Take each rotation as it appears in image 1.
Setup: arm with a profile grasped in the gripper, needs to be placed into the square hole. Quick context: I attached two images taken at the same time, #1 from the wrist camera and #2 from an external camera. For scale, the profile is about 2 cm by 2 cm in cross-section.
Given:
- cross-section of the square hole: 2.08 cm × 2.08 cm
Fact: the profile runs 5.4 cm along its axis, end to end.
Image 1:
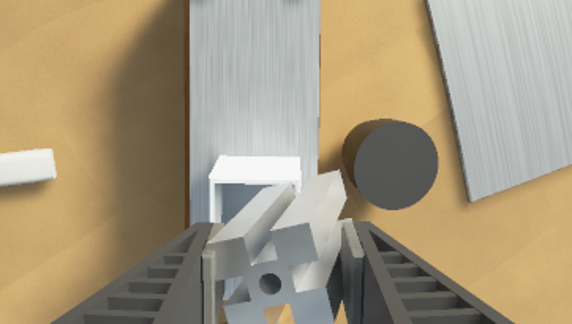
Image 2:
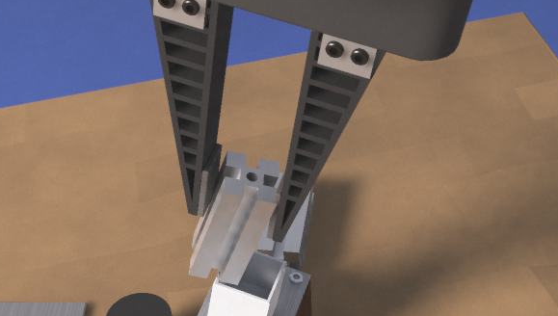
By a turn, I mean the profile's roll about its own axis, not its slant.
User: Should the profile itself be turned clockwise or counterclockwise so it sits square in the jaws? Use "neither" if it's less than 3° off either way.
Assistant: Clockwise
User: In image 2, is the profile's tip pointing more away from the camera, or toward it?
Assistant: Away
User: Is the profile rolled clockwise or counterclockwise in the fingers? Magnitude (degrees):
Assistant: Counterclockwise, 15°
